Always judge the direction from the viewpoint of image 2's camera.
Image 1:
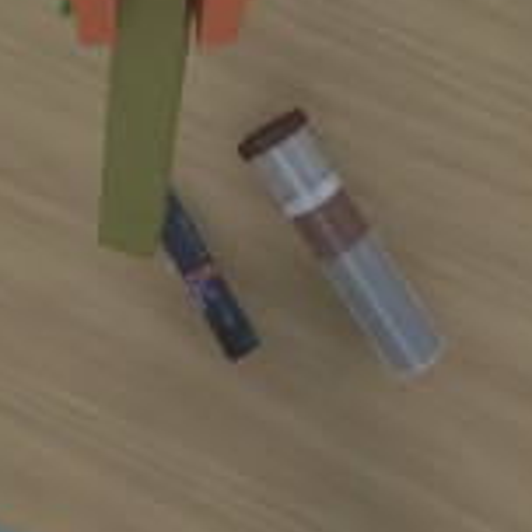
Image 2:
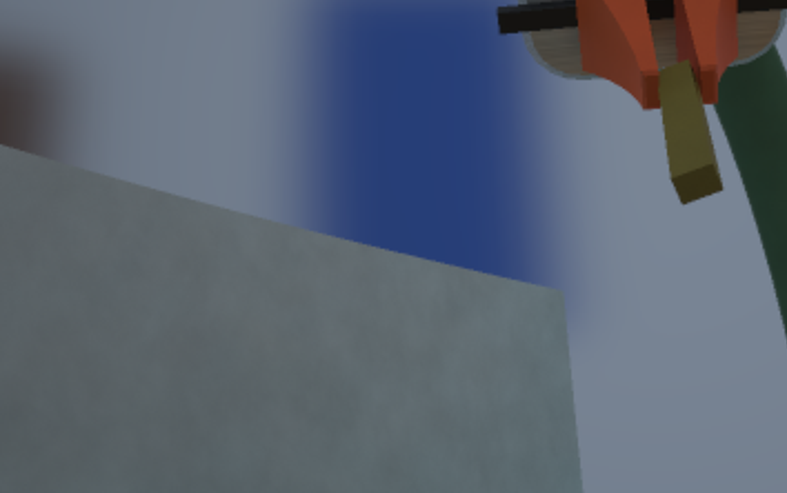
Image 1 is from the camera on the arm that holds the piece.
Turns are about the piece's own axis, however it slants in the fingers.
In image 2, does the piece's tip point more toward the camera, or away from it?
Toward
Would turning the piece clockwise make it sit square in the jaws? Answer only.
Yes
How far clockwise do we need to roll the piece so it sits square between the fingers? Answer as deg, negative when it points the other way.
18
